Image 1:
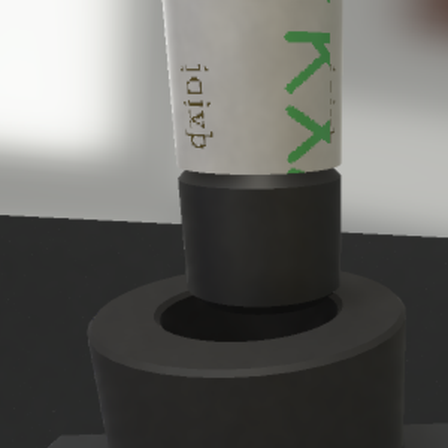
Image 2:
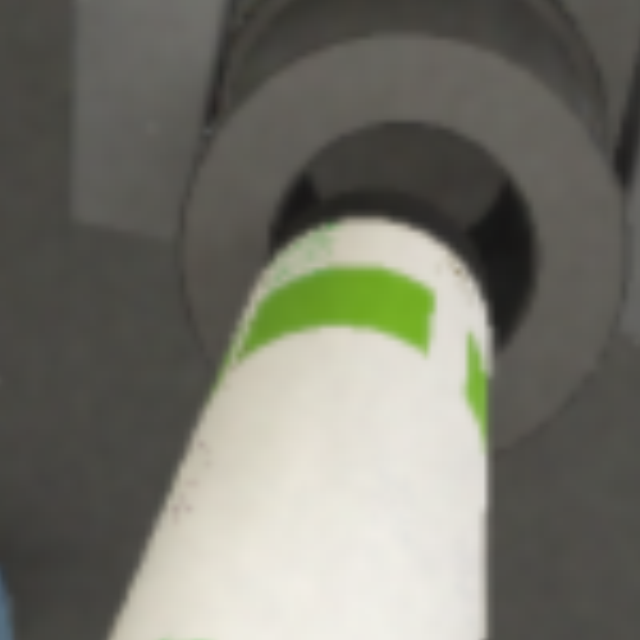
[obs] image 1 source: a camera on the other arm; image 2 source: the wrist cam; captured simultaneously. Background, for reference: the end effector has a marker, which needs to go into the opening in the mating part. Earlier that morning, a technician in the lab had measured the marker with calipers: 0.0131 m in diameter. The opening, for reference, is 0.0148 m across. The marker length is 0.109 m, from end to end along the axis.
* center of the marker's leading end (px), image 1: [265, 293]
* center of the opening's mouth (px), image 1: [249, 306]
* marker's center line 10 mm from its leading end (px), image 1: [260, 174]
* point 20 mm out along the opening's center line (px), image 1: [228, 40]
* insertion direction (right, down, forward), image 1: [0.03, 0.92, 0.40]
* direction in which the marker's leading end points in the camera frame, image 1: [0.00, 0.92, 0.40]
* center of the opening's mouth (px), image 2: [403, 258]
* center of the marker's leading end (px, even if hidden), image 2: [375, 299]
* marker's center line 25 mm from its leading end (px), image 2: [352, 405]
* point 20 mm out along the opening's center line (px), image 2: [400, 336]
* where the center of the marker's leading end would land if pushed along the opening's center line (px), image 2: [375, 298]
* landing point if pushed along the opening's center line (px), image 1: [265, 296]
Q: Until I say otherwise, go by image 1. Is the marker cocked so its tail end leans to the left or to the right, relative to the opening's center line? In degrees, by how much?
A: 2° right
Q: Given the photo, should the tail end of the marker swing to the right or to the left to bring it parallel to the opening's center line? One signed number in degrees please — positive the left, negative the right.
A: +2
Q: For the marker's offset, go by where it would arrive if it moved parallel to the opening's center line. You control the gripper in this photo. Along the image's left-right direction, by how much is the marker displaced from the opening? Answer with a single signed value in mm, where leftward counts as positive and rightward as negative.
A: -1.4 mm
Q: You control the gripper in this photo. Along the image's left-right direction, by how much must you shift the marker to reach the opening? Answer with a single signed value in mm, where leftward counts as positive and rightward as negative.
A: +1.4 mm
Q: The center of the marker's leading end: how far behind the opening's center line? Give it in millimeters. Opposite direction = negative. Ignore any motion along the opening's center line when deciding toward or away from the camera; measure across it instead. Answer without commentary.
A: +2.4
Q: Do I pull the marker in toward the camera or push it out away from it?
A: Pull it in toward the camera, 2.4 mm.
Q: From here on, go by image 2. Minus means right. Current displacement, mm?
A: 1.6 mm
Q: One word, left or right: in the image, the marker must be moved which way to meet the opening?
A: right
